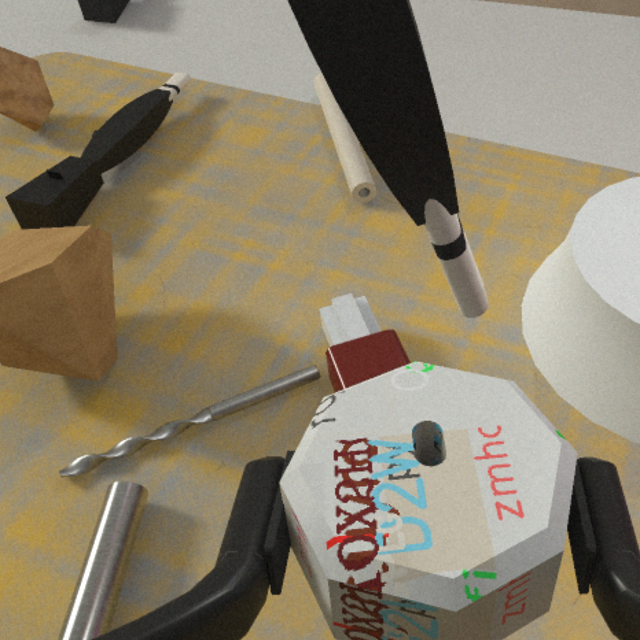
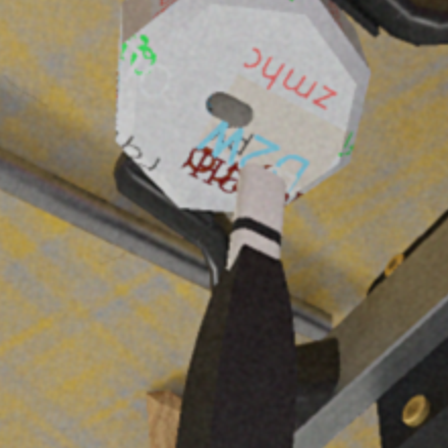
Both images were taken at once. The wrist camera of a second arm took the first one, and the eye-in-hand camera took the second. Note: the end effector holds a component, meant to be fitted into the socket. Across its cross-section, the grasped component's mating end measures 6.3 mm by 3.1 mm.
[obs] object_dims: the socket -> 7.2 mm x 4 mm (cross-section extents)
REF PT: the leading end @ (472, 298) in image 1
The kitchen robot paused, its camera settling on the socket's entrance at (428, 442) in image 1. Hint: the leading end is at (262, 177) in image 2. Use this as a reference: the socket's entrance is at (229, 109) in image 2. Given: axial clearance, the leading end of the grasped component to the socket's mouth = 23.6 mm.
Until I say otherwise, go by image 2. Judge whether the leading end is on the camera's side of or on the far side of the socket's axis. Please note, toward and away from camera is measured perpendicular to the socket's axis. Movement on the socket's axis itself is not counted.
Camera's side
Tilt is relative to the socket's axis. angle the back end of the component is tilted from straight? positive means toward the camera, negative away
-16°
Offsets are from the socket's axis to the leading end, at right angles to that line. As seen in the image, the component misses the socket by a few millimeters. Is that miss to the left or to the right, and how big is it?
To the right, 2.9 mm
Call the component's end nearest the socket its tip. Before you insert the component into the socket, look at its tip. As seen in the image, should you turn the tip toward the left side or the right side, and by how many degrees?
The left side, 12 degrees
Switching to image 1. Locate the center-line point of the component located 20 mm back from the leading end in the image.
(410, 140)
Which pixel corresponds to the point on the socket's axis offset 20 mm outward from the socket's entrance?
(432, 323)
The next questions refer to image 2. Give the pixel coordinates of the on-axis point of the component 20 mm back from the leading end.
(248, 311)
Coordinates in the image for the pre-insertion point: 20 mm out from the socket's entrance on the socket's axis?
(241, 186)
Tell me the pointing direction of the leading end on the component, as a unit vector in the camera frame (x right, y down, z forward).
[0.08, -0.87, 0.48]
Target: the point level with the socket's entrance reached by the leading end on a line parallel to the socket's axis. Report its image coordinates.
(247, 87)
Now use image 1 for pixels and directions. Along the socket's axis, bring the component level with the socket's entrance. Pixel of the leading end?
(461, 442)
